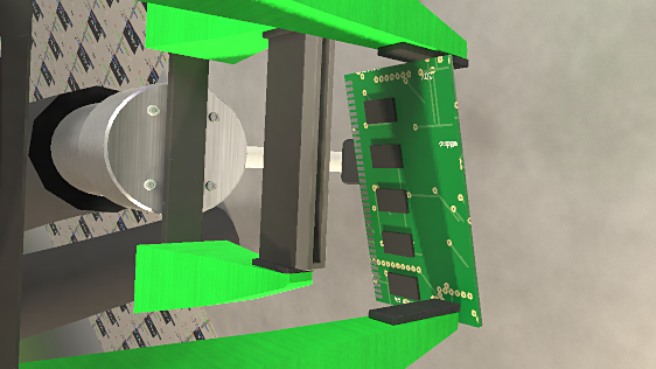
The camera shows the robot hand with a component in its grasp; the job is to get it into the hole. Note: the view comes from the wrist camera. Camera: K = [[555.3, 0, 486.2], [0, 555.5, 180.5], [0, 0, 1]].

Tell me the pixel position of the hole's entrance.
(321, 149)
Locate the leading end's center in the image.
(362, 190)
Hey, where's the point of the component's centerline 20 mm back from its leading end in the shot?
(400, 192)
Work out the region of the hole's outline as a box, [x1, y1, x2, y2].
[313, 35, 330, 262]
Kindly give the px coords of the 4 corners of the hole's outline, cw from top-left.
(323, 35), (330, 37), (320, 261), (313, 262)
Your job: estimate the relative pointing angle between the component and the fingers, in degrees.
90
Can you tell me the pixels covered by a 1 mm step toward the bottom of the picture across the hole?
2.9
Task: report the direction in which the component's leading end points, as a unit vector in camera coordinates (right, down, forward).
[-0.74, -0.02, 0.67]
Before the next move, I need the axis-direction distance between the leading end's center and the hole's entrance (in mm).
13.8
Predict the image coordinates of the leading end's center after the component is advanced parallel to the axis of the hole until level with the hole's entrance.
(337, 188)
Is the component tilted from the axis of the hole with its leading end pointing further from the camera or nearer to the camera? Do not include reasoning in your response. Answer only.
Further
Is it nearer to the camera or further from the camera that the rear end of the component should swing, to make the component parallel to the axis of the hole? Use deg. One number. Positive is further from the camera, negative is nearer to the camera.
2
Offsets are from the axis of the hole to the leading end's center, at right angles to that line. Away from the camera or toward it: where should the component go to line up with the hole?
Toward it
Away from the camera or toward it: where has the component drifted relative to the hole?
Away from it
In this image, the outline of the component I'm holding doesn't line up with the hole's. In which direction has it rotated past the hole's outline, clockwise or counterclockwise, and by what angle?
Counterclockwise, 12°.
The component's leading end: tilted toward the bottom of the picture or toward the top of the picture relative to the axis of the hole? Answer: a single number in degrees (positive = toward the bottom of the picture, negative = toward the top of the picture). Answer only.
1
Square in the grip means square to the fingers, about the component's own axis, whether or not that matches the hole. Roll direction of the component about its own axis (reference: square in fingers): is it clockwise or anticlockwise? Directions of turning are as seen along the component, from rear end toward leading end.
Anticlockwise
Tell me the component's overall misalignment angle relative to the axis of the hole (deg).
2
